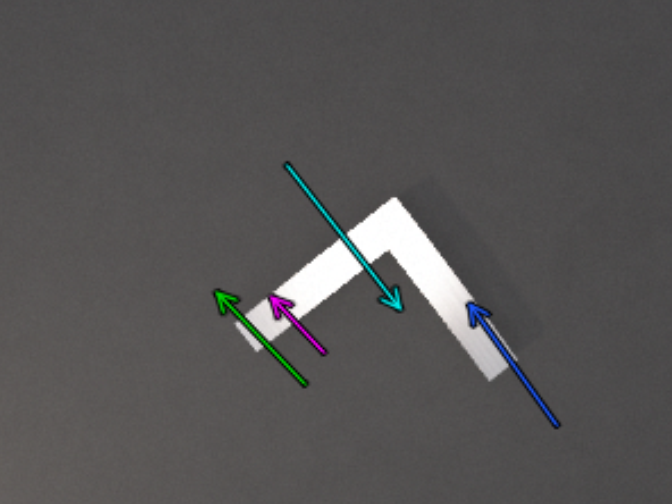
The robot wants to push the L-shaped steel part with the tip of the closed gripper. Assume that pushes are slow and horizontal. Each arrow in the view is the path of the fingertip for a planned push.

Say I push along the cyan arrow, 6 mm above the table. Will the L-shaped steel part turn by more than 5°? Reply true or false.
false
